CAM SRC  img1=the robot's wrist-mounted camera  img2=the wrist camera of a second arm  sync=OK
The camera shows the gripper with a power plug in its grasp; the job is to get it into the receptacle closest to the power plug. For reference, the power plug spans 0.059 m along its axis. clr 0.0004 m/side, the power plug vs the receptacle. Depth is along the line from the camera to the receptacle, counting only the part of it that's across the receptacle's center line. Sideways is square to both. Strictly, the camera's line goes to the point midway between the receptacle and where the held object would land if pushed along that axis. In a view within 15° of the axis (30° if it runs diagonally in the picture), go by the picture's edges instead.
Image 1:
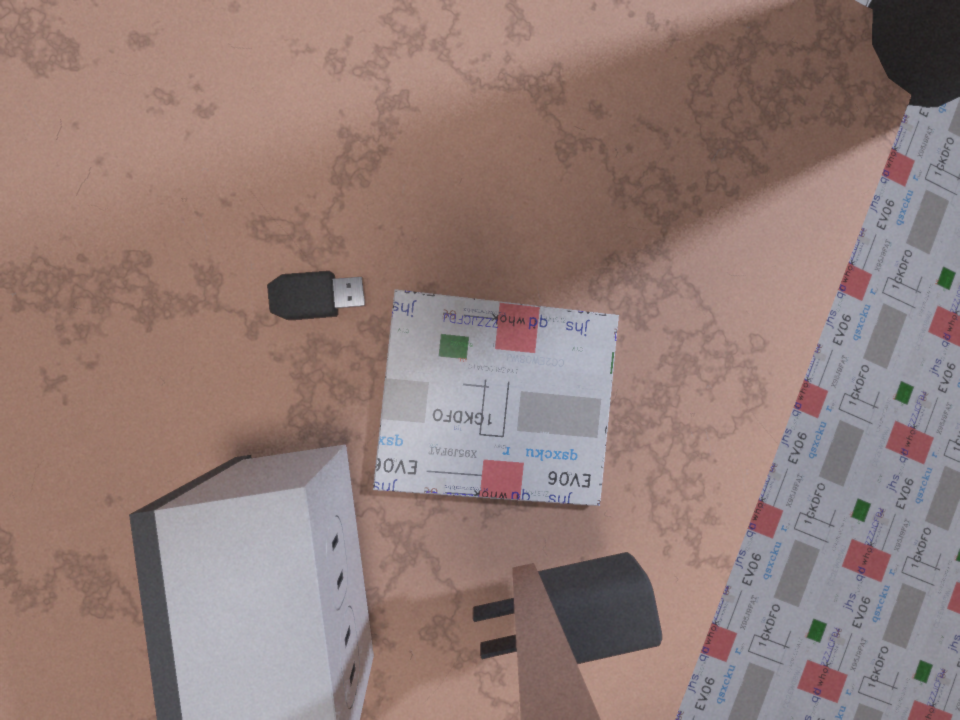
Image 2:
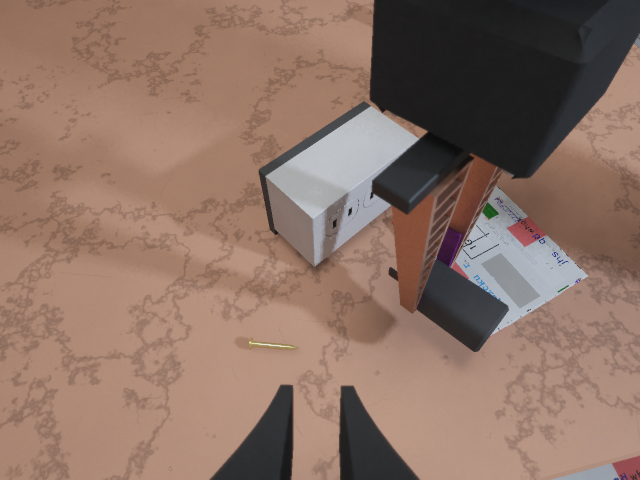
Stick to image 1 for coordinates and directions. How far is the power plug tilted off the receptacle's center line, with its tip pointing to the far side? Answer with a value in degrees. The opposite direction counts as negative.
6

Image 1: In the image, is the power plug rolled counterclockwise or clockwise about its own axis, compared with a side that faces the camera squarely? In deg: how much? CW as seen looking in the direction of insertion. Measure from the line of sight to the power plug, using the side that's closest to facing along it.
33 degrees counterclockwise

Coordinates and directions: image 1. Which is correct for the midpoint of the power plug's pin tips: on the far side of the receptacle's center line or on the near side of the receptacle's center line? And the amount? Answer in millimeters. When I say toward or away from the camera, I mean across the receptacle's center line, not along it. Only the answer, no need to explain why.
1.0 mm to the near side

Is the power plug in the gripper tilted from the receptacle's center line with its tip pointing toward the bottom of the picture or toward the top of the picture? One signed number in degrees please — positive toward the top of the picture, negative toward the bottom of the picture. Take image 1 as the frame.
-1

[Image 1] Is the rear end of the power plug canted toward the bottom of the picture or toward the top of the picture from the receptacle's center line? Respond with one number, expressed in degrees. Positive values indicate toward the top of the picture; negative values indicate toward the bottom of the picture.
1

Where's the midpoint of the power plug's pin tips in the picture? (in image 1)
[476, 632]

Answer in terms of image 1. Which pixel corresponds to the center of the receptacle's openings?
[350, 654]

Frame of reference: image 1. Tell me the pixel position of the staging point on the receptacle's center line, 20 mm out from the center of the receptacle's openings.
[410, 643]

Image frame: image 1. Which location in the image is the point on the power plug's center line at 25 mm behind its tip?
[548, 616]

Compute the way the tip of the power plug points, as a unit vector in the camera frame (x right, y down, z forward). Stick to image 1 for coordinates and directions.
[-0.98, 0.20, -0.02]

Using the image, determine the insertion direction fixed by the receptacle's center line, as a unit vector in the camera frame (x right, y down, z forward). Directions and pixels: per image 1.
[-0.99, 0.13, -0.10]

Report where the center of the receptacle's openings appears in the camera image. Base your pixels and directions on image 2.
[342, 218]

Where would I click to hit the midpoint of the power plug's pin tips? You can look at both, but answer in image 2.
[396, 263]

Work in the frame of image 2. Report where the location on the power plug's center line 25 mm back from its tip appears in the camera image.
[434, 289]

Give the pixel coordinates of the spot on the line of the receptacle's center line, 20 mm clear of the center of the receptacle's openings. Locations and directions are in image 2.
[366, 238]

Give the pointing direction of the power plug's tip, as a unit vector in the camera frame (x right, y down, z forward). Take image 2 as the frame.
[-0.72, -0.54, 0.43]

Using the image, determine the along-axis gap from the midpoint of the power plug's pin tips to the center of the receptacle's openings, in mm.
42.5

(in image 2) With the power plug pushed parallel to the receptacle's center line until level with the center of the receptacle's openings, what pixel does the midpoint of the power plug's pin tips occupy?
[342, 216]

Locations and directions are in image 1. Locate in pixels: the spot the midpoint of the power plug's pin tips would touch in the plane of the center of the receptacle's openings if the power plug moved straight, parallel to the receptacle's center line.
[349, 657]
